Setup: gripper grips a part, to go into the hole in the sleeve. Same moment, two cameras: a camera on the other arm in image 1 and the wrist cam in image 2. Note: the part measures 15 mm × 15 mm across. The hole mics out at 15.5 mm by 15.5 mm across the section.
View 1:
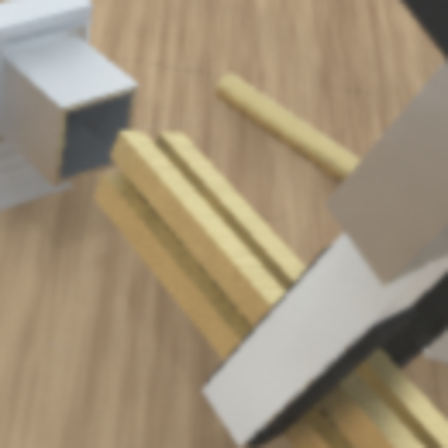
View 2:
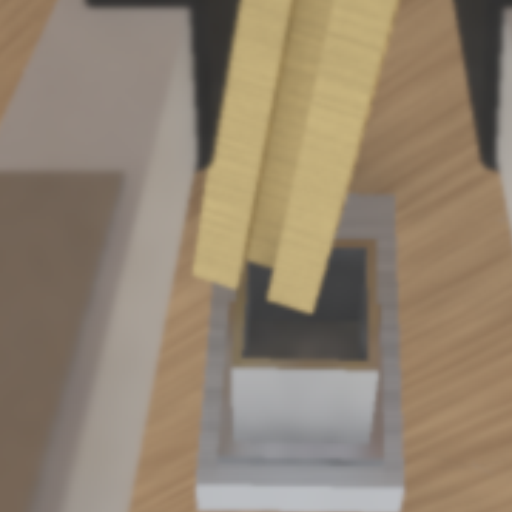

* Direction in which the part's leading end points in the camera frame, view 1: [-0.42, -0.70, 0.58]
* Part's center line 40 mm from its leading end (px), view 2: [315, 27]
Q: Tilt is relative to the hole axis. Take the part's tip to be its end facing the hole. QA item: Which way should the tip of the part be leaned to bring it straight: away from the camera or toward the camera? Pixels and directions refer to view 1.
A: The tip should be leaned 3° toward the camera.
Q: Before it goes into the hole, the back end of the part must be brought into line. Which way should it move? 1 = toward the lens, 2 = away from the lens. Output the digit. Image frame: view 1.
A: 2
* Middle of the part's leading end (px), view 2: [270, 242]
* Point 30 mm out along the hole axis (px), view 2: [313, 165]
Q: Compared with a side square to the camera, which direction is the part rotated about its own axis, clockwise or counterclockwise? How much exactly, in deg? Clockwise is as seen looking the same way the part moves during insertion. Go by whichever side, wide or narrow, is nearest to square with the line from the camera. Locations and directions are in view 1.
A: Counterclockwise, 36 degrees
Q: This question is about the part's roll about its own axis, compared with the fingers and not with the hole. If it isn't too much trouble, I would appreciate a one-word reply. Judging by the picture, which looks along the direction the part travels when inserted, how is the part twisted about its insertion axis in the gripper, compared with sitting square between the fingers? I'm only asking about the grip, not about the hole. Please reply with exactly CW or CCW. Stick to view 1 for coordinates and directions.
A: CW
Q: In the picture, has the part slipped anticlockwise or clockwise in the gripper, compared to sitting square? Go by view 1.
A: clockwise
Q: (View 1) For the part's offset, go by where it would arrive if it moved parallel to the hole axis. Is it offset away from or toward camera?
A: Away
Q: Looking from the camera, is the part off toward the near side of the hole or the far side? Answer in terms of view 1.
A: Far side
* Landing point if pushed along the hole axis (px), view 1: [113, 144]
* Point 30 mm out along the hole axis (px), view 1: [188, 217]
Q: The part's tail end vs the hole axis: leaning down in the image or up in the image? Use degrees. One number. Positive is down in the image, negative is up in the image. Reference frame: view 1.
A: +6
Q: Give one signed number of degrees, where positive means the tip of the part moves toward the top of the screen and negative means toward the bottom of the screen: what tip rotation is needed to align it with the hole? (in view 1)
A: -6
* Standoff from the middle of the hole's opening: 8.2 mm
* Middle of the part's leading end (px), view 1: [137, 165]
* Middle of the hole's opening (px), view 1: [95, 136]
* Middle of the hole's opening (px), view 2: [306, 301]
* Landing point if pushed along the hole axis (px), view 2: [269, 276]
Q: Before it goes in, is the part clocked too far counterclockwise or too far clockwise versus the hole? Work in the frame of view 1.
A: clockwise
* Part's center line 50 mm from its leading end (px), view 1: [277, 328]
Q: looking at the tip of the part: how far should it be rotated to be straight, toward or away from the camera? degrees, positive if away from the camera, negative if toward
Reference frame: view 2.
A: +2°
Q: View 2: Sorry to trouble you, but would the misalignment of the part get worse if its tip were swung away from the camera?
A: No
